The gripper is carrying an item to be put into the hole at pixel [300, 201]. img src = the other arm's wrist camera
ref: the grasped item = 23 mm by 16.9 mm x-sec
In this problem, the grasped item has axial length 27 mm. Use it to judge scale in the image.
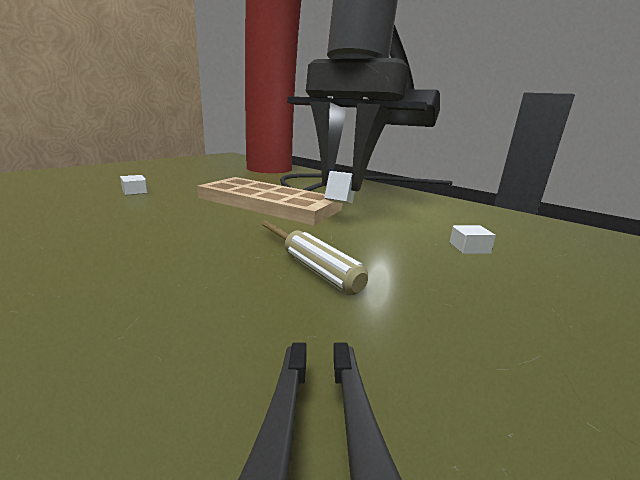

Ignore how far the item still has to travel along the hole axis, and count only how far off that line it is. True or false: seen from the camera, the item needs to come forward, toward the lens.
False

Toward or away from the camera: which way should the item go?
Away from the camera

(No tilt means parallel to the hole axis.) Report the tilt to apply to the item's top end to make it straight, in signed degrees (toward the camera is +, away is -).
+20°

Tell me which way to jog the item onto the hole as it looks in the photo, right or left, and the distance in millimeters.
Left, 38.0 millimeters

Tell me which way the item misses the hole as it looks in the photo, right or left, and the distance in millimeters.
Right, 38.0 millimeters

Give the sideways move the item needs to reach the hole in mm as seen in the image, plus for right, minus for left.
-38.0 mm

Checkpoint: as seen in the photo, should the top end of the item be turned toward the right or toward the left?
left
